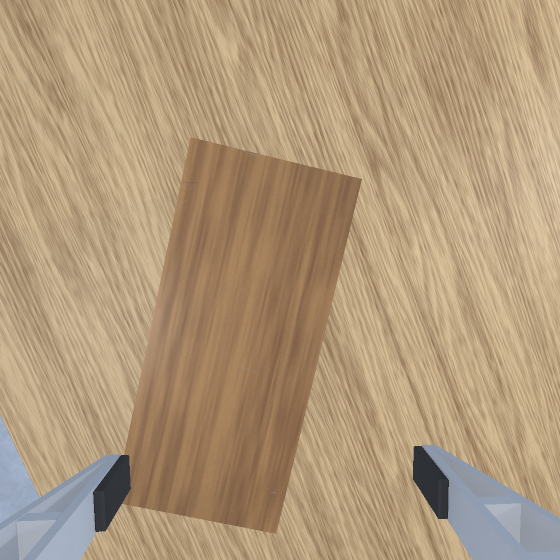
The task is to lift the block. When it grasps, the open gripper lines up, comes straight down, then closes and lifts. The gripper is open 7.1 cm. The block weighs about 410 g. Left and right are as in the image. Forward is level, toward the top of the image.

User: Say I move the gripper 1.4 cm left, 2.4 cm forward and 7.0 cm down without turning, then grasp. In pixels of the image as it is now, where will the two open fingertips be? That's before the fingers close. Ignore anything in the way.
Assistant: (160, 322) and (319, 319)

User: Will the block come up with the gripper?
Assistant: Yes.

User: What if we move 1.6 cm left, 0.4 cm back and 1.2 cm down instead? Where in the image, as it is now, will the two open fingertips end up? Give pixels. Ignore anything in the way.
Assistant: (92, 459) and (340, 451)
